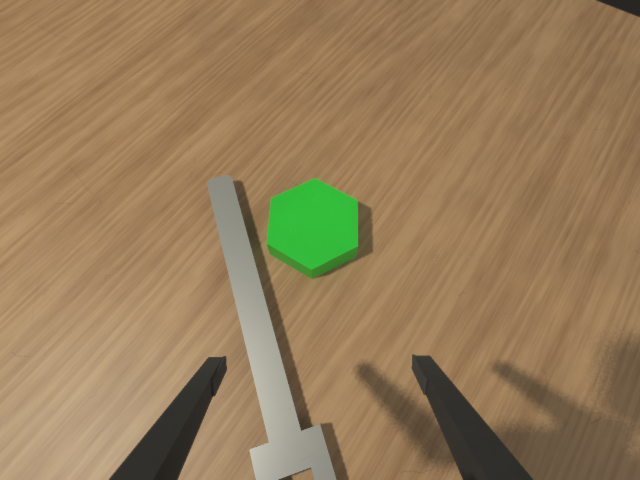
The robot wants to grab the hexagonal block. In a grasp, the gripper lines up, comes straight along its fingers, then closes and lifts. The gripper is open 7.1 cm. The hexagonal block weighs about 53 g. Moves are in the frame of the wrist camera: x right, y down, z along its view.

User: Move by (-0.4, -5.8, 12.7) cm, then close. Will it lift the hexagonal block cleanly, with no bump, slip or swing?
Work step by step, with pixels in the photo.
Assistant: Open fingertips: (263, 225) and (363, 224)
Their height above the table: 0.7 cm
Way in: clear.
The fingers overlap it by 1.6 cm from their tips.
Width at the pads: 6.0 cm
Once gripped, the pads press on it head-on.
Weight: about 53 g
Center of mass: (313, 227)
The pads can hold that.
Answer: Yes.

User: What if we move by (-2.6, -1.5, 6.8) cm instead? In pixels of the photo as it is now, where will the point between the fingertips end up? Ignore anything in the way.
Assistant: (273, 297)

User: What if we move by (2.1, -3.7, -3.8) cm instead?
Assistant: (392, 272)
